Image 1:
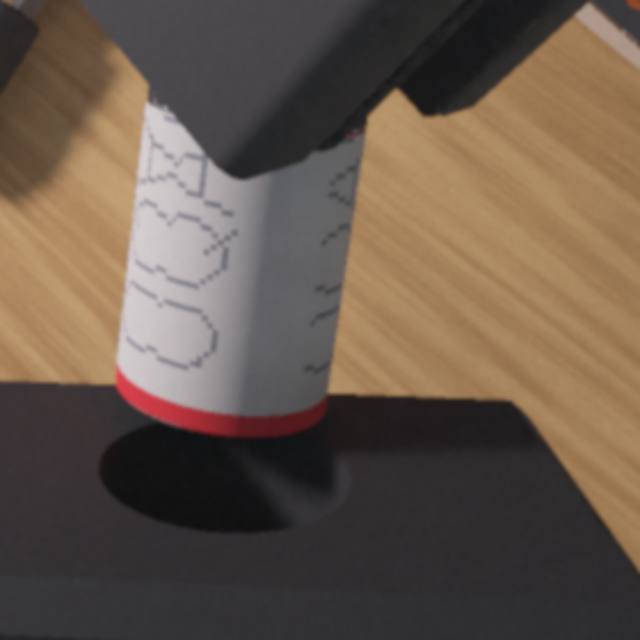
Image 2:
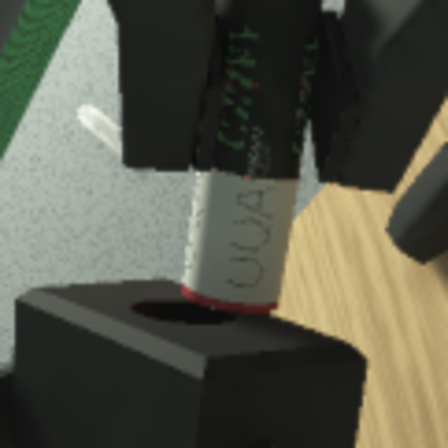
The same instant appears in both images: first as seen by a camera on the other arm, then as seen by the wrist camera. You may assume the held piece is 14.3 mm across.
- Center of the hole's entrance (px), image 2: [184, 311]
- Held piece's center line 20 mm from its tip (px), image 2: [249, 165]
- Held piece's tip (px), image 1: [219, 394]
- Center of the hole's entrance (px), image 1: [223, 468]

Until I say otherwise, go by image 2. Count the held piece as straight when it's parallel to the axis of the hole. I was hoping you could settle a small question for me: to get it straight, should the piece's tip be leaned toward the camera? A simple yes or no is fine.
Yes

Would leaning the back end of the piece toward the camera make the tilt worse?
Yes
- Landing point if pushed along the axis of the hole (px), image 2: [229, 308]

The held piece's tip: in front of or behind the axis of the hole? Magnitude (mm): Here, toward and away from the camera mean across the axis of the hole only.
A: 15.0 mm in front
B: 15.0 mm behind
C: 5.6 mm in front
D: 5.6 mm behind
D

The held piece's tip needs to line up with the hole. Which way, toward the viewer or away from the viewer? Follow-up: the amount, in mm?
Toward, 5.6 mm
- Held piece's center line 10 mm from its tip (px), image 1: [237, 253]
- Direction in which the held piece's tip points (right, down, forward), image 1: [-0.11, 0.98, 0.17]
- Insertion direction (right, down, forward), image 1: [-0.02, 0.99, 0.17]
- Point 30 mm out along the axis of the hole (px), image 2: [198, 97]
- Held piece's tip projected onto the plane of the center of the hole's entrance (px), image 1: [218, 410]
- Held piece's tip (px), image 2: [230, 300]

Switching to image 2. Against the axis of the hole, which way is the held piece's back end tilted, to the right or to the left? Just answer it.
Right

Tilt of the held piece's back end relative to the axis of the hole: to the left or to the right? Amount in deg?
Right, 3°

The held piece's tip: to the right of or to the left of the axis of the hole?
Right

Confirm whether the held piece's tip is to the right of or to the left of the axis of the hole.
Right
